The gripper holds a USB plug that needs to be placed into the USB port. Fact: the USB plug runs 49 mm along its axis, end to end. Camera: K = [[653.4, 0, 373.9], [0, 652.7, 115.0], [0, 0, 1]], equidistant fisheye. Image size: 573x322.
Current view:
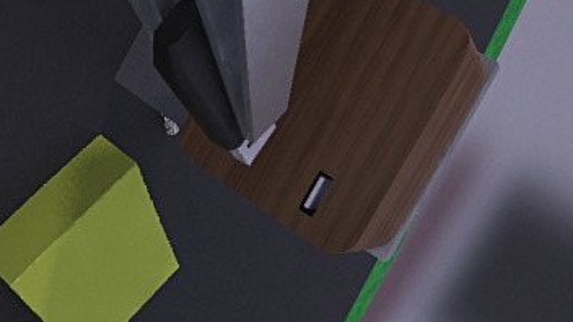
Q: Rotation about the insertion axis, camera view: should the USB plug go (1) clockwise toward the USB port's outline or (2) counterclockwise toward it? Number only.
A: 1

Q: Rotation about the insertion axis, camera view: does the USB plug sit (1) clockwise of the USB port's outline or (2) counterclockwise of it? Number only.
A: 2

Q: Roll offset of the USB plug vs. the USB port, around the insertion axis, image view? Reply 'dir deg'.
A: ccw 5

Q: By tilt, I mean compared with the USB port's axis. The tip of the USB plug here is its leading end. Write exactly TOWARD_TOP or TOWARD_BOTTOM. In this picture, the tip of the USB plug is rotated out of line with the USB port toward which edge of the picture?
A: TOWARD_BOTTOM

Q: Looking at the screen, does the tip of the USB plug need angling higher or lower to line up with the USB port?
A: Higher

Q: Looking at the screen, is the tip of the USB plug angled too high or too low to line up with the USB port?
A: Too low

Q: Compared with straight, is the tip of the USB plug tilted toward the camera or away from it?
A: The tip is tilted 2° away from the camera.

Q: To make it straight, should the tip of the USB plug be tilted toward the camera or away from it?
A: The tip should be tilted 2° toward the camera.

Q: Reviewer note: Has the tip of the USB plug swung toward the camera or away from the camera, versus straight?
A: The tip has swung 2° away from the camera.

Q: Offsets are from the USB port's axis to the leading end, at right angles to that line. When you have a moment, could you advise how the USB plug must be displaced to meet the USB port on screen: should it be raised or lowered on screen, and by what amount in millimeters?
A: Lowered, 10.1 mm

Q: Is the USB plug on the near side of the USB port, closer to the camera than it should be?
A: No

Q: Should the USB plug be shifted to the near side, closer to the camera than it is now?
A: Yes

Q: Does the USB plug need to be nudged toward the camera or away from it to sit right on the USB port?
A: Toward it
